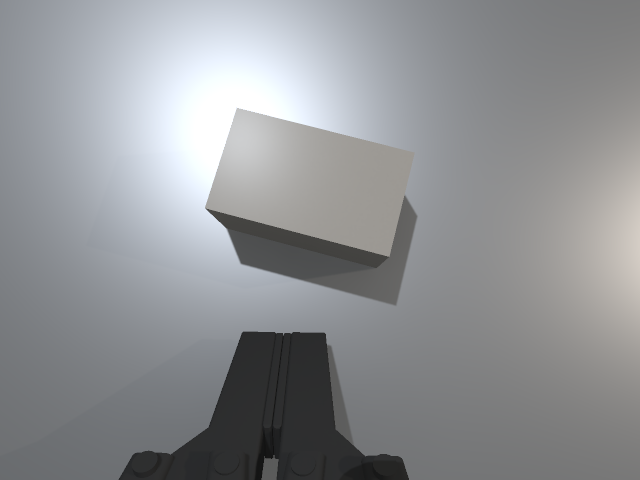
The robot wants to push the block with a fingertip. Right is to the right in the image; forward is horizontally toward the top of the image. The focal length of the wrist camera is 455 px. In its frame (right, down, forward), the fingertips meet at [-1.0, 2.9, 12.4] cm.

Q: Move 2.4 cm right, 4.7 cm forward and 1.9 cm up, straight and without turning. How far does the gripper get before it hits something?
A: About 2.4 cm

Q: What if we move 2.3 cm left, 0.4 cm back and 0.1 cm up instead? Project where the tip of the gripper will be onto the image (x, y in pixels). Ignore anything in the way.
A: [199, 363]

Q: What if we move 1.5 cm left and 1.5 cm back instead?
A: [226, 404]

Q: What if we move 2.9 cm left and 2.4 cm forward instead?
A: [183, 258]

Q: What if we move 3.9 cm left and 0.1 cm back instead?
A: [142, 350]
